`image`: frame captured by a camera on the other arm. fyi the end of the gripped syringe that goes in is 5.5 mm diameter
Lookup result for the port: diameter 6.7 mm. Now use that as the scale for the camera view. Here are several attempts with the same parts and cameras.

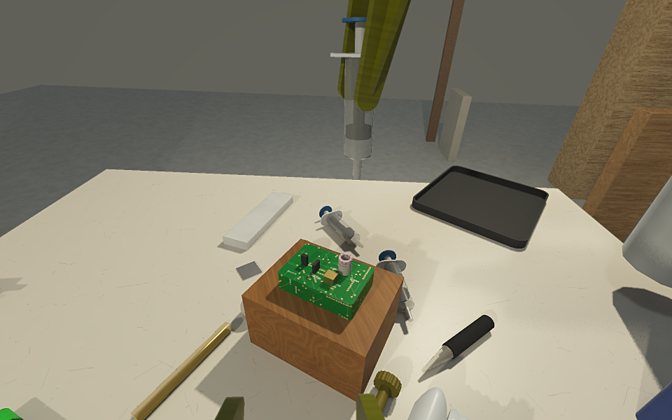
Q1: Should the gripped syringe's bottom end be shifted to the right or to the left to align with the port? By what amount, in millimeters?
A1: left, 3.9 mm
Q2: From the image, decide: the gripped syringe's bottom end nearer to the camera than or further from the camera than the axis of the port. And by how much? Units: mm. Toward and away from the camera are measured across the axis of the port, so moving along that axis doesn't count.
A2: further, 1.5 mm
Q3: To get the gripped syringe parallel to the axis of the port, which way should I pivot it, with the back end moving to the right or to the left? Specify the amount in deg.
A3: right, 2°

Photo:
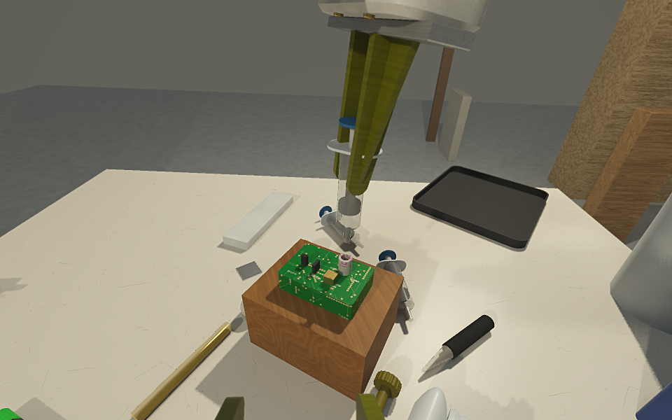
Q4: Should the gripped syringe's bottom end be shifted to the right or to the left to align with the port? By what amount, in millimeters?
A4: right, 0.1 mm
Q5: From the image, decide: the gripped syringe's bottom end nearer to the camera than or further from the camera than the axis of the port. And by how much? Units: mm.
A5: nearer, 0.2 mm
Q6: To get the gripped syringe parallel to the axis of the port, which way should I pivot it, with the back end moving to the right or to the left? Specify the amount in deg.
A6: left, 1°

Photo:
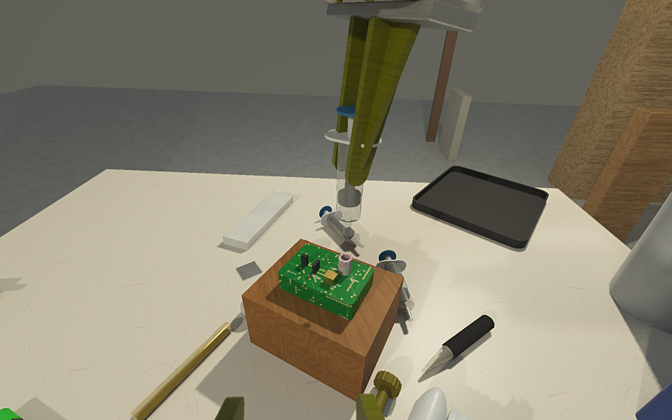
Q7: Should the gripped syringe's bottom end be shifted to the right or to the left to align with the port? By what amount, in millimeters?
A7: 0.0 mm
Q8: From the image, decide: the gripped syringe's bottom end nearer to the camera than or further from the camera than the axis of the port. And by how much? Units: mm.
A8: 0.0 mm
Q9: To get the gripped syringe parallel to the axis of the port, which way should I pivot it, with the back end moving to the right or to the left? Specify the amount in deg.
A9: 0°

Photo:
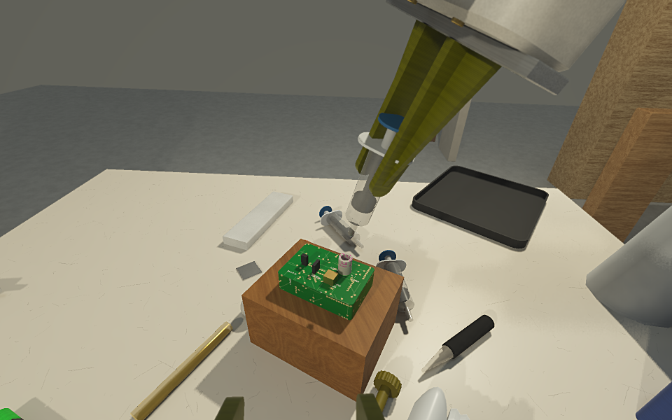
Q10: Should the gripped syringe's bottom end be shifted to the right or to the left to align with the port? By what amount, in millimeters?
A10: left, 2.4 mm
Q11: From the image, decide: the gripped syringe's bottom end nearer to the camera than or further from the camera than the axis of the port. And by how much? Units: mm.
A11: nearer, 0.1 mm
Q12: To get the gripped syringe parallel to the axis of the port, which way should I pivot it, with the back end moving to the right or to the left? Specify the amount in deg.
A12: left, 14°
